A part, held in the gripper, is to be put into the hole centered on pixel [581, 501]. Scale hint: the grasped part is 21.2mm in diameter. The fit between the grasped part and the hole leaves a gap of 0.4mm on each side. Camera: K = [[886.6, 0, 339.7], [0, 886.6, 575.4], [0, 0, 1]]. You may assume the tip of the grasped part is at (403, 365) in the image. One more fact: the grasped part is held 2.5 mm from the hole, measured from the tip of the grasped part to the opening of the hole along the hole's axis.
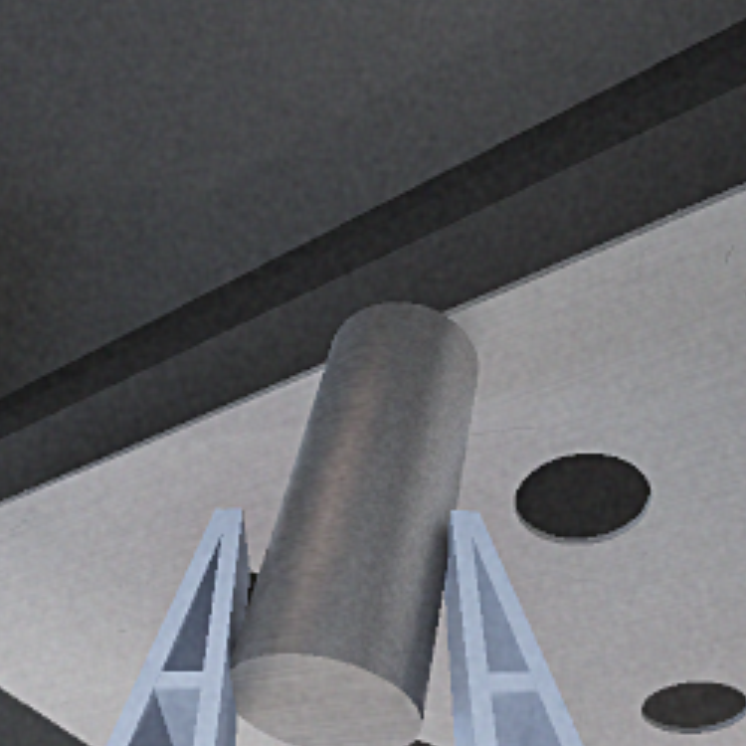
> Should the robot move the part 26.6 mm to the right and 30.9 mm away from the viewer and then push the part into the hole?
Not yet. Tilt the part's tail end 5 deg to the right, pivoting on its leading end. Then make that move, and guide it straight in.
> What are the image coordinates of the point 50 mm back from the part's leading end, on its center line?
(332, 664)
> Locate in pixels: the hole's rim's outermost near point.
(586, 453)
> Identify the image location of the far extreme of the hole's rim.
(577, 545)
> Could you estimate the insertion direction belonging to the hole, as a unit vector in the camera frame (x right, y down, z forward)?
[0.11, -0.78, 0.62]
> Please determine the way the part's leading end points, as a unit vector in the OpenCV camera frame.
[0.20, -0.79, 0.58]
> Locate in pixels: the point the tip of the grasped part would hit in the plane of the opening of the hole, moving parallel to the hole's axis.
(404, 355)
